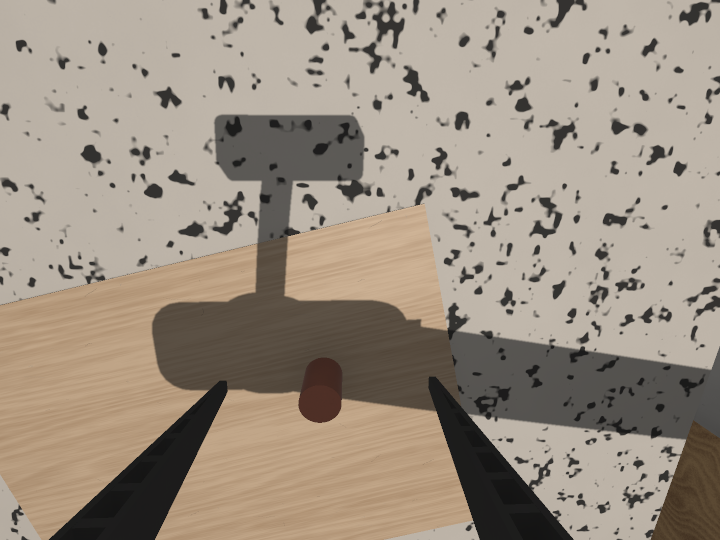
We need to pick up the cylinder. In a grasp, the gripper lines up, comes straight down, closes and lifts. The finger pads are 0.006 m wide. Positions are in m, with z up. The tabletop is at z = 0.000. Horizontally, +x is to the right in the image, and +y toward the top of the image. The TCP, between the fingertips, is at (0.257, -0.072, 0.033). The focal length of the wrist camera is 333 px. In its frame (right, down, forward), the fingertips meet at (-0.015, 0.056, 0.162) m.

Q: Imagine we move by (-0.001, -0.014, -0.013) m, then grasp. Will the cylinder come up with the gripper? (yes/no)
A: yes

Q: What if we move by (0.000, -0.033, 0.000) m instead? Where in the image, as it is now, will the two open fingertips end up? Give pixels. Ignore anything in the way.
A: (233, 443) and (425, 438)

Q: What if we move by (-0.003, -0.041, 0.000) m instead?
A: (229, 457) and (418, 452)
